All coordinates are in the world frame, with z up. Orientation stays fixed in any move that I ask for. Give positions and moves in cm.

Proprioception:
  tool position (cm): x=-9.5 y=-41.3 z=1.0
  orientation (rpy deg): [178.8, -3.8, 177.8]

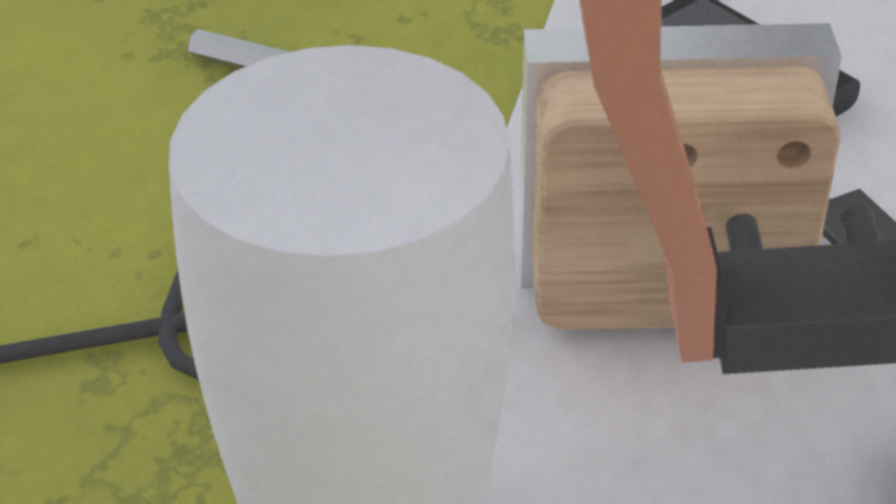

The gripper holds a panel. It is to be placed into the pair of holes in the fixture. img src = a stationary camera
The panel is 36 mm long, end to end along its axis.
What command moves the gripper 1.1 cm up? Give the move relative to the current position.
x=0.0 y=0.0 z=1.1
